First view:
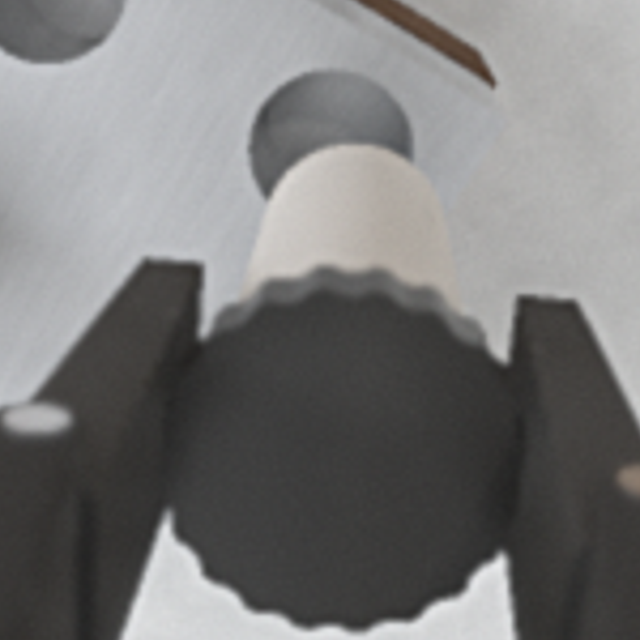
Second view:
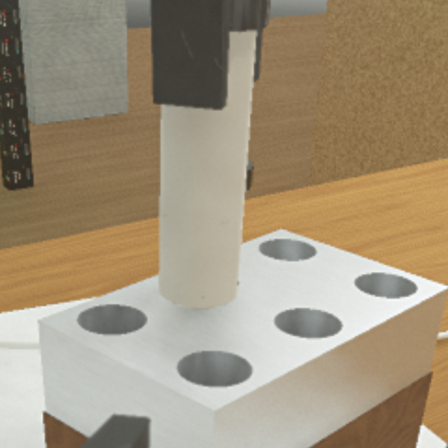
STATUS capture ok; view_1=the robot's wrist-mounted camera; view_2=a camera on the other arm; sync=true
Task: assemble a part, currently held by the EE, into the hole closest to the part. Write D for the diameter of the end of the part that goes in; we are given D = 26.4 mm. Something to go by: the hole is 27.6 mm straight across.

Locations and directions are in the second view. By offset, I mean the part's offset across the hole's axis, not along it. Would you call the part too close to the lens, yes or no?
Yes

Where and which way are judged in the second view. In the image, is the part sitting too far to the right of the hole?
No

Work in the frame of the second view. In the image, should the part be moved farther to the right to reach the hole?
Yes
